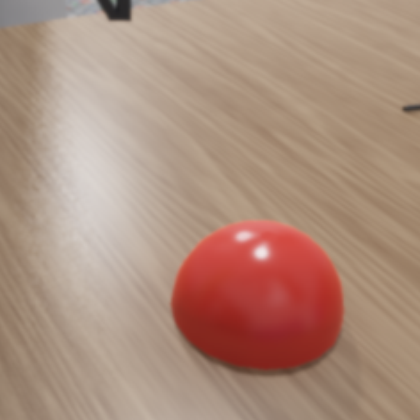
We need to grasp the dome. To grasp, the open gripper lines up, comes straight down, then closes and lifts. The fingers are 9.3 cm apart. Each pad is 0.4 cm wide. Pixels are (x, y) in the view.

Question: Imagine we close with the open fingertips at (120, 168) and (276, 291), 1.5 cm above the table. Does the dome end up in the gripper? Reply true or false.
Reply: false
